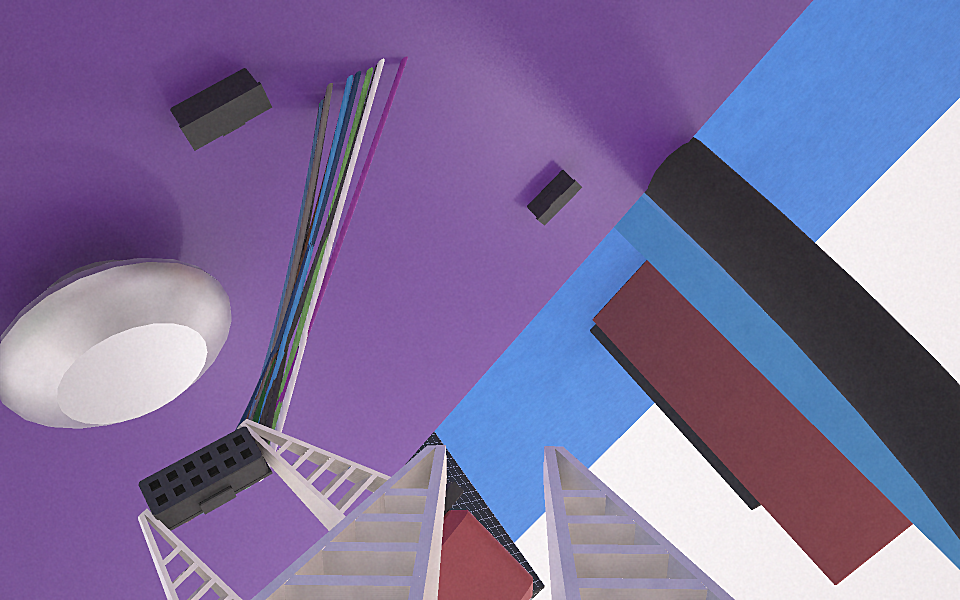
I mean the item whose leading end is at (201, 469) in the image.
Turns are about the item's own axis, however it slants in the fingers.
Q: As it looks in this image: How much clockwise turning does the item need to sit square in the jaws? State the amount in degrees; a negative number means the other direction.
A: -19
